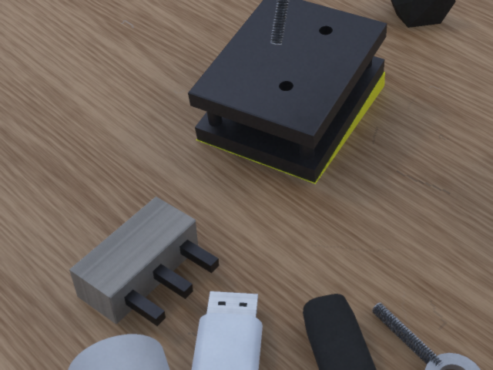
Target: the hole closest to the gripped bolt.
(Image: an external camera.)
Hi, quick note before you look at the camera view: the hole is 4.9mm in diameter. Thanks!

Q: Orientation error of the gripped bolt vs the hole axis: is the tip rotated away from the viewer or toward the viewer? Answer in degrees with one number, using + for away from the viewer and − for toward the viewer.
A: -32
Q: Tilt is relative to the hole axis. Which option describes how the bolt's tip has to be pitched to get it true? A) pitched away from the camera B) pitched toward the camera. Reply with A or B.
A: A
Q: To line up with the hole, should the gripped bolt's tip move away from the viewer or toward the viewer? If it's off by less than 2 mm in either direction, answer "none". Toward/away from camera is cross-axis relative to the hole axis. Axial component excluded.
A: Away
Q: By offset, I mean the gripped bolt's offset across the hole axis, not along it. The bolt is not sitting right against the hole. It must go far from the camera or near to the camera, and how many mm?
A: Far from the camera, by 3.4 mm.
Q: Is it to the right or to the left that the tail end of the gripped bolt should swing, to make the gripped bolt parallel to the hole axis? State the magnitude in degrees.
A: Left, 13°
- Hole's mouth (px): (286, 86)
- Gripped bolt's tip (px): (275, 43)
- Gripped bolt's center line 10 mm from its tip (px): (281, 11)
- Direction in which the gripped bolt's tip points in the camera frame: [-0.15, 0.93, 0.33]
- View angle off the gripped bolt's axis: 81°
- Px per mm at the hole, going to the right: 3.0
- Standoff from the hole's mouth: 21.8 mm
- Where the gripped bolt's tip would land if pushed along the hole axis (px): (279, 93)
